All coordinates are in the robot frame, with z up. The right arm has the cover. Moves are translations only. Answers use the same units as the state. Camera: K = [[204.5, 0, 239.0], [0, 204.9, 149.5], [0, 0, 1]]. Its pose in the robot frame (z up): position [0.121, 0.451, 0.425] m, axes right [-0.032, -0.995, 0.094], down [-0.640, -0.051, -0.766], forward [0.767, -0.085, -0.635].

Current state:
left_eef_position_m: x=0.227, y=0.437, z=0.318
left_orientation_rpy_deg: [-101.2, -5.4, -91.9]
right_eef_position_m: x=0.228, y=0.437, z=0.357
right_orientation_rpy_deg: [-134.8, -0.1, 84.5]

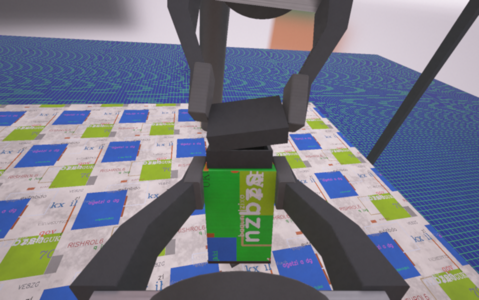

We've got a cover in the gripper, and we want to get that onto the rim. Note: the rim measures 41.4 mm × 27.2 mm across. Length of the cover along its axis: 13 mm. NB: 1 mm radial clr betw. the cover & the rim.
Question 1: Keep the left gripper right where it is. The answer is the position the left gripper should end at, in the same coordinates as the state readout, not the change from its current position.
x=0.227, y=0.437, z=0.318
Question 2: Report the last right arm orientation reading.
[-134.8, -0.1, 84.5]
